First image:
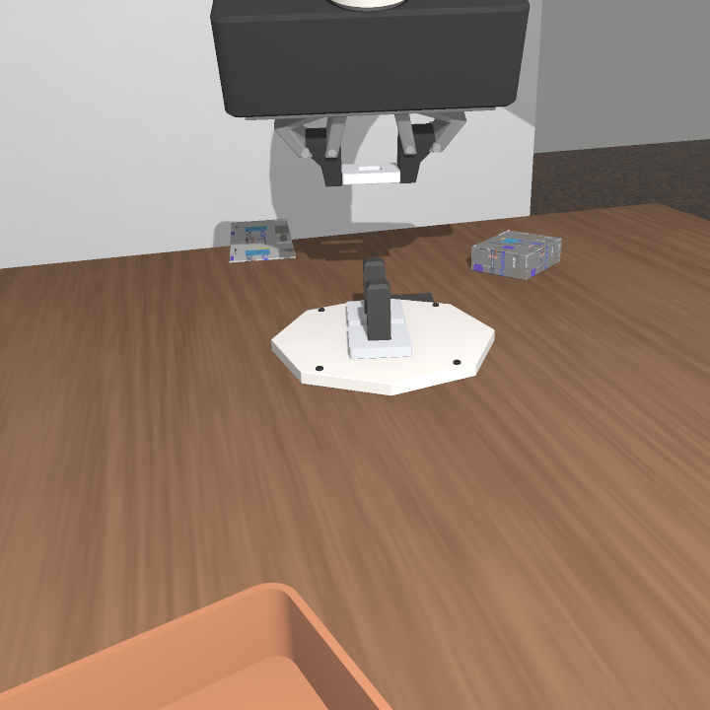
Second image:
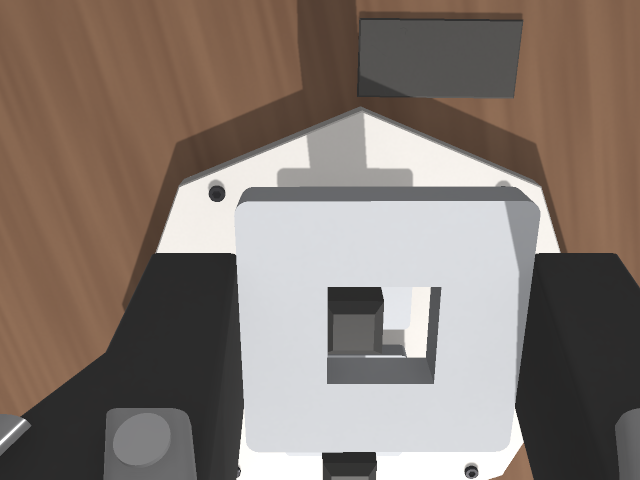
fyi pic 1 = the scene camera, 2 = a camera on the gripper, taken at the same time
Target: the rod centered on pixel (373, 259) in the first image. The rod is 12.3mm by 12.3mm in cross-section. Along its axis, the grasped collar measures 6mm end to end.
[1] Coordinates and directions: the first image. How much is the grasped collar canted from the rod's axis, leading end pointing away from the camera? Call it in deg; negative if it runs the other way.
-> 0
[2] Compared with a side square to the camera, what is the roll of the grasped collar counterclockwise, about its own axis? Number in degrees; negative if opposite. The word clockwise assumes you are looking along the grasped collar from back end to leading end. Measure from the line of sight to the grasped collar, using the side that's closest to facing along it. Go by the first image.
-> 3
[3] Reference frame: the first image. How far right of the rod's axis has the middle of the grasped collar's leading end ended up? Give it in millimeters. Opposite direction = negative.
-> -0.8
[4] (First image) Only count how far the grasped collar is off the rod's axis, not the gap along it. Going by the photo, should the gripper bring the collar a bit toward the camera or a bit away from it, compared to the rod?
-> A bit toward the camera, 26.4 mm.
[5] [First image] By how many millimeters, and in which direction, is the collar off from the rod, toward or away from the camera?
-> 26.4 mm away from the camera
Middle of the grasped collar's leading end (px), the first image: (370, 178)
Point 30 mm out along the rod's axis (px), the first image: (372, 207)
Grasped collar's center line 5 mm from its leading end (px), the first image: (369, 169)
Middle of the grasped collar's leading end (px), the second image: (377, 313)
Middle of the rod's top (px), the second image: (353, 332)
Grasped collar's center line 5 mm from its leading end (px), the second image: (381, 332)
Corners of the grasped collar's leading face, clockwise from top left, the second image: (239, 186), (524, 185), (495, 421), (251, 422)
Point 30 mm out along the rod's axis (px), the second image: (363, 427)
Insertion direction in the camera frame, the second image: [0.00, -0.36, 0.93]
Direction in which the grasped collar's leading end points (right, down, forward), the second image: [0.00, -0.36, 0.93]
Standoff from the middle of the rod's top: 41.4 mm
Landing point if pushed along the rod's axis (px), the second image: (358, 209)
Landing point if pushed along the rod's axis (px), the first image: (372, 247)
